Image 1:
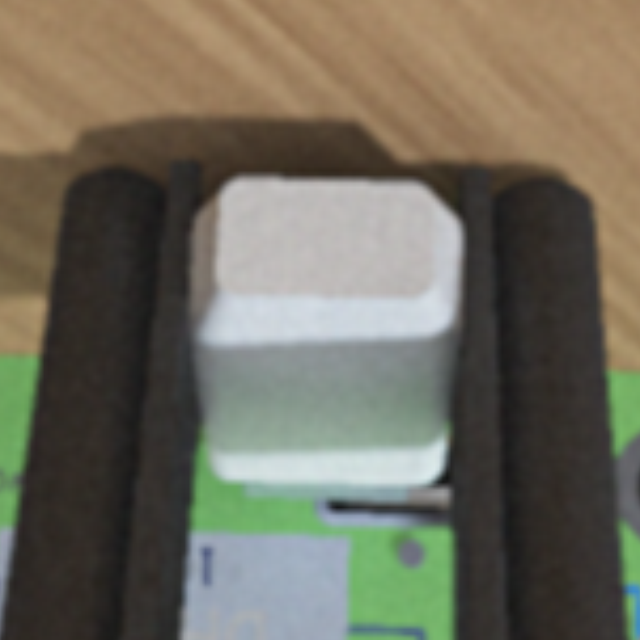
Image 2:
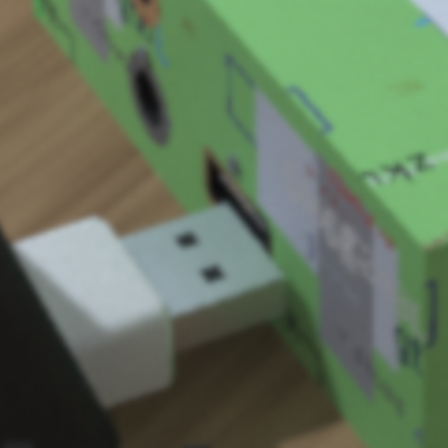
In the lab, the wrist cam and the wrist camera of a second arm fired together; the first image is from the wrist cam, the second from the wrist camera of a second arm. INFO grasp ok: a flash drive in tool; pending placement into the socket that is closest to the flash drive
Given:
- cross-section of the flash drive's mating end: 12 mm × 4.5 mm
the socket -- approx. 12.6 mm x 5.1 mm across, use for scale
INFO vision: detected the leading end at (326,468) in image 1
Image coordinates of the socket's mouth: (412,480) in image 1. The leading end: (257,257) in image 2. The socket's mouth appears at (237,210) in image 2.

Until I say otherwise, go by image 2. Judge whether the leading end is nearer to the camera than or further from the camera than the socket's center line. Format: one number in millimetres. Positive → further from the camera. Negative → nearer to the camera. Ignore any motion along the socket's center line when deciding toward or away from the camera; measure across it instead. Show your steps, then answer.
Image 2: leading end at (257,257), socket at (237,210)
Image 1: leading end at (326,468), socket at (412,480)
Let g be the gap along the axis, d the offset away from image 2's camera, and s the offset downward in image 2
s ≈ 4.6 mm
In image 2 it looks -0.4 mm out along the axis: 0.94 g + 0.33 d = -0.4
In image 1 it looks -6.4 mm across the axis (right is positive): 0.67 d - 0.74 s = -6.4
Solving: g = 1.1 mm, d = -4.5 mm
Answer: -4.5
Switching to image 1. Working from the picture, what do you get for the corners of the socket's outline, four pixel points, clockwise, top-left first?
(327,444), (497,448), (498,518), (325,513)
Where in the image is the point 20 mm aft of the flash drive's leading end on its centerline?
(326,380)
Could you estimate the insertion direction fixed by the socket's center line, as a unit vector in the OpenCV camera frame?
[-0.02, 0.56, 0.83]
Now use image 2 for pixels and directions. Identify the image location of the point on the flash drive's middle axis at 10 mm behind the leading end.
(157,291)
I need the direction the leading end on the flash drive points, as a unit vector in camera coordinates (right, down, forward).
[0.91, -0.27, 0.32]
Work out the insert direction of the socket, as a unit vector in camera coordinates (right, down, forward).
[0.91, -0.27, 0.32]
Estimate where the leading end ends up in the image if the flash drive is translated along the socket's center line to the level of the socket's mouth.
(268,253)
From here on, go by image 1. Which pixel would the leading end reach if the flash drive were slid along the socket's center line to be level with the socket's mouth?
(326,473)
